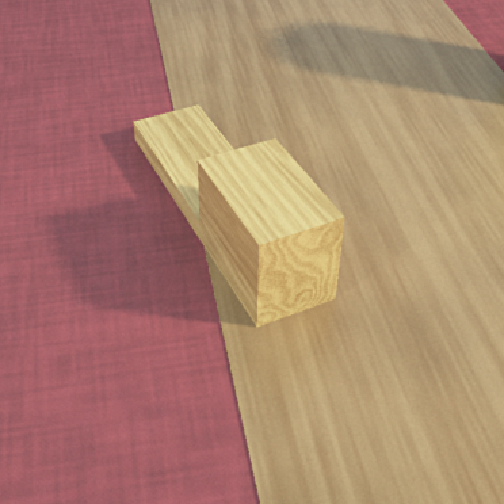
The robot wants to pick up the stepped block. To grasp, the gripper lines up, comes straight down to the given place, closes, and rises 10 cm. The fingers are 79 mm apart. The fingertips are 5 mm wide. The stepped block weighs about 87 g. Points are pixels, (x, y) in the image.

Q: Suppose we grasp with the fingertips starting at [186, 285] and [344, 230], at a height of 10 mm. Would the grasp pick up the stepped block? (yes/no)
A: yes
